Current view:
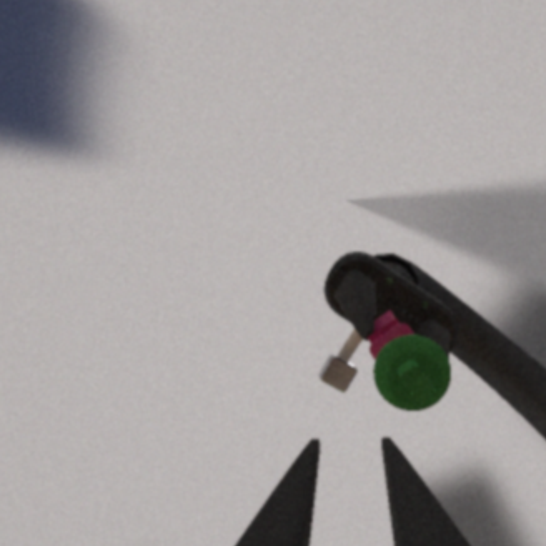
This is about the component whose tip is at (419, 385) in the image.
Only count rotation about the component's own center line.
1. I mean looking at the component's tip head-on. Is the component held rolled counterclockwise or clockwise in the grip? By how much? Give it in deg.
Clockwise, 22 deg
